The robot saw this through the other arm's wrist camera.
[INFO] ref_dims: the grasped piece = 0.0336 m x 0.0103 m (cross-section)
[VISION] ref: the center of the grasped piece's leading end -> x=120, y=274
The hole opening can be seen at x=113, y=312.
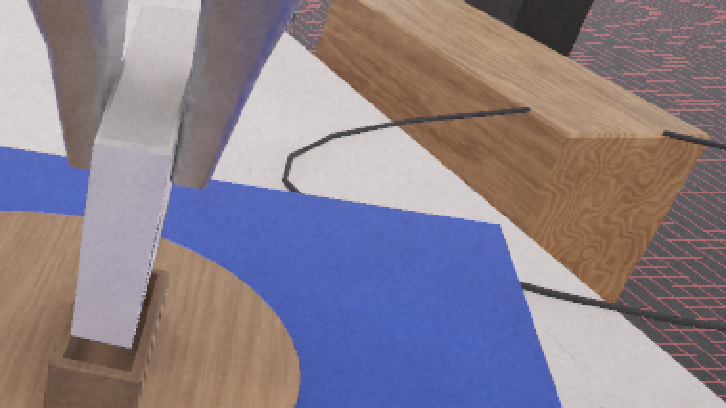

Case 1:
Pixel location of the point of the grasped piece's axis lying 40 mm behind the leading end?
x=154, y=78
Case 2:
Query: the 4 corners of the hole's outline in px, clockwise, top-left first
x=99, y=262, x=158, y=273, x=131, y=372, x=62, y=357
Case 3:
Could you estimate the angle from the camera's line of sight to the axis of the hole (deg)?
58°
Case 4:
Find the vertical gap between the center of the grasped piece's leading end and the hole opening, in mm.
8 mm
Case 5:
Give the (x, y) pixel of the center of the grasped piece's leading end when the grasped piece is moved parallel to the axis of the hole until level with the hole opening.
x=113, y=314
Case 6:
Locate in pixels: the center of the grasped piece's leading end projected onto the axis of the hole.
x=121, y=272
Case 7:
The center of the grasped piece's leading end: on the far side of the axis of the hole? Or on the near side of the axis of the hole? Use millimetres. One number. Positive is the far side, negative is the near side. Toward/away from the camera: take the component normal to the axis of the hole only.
-1
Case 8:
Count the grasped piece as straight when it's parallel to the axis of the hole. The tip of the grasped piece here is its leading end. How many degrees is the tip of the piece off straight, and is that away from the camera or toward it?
17°, away from the camera
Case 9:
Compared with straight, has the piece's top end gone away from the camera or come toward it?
Toward
